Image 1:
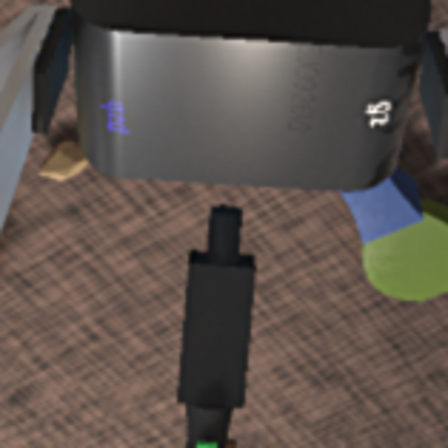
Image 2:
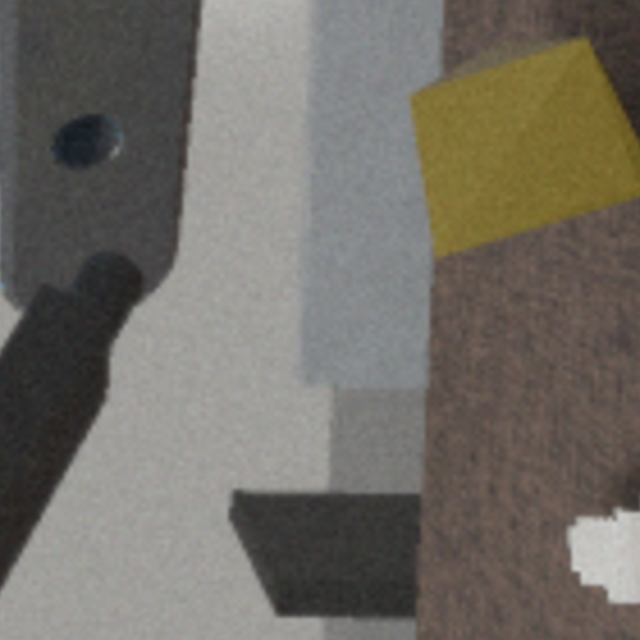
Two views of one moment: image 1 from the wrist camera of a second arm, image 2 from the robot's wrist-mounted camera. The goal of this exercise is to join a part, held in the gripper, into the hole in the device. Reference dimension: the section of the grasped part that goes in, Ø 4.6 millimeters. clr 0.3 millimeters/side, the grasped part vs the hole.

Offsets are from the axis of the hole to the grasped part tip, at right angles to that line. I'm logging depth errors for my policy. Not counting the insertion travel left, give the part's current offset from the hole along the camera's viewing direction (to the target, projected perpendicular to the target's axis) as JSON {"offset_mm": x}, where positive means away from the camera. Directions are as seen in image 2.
{"offset_mm": 1}
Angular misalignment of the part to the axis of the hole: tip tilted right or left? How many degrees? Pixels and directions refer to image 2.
36.6° right
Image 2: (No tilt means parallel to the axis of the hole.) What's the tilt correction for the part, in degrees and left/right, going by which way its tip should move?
36.6° left
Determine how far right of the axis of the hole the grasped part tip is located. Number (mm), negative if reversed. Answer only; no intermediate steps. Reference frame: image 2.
-1
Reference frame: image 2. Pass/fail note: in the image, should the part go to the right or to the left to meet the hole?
To the right
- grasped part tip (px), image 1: x=226, y=210
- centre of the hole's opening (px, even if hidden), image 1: x=239, y=147
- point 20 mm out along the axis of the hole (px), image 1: x=232, y=233
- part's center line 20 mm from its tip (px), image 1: x=214, y=353
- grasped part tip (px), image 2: x=115, y=274
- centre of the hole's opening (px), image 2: x=87, y=142
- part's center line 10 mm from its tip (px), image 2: x=56, y=375
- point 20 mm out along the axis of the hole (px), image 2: x=160, y=338
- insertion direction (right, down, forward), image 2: [-0.23, -0.65, 0.73]
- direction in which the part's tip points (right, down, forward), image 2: [0.42, -0.61, 0.67]
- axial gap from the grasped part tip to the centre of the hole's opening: 13 mm
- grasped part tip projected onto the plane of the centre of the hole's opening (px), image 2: x=72, y=155
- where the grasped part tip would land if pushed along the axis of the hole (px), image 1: x=230, y=154
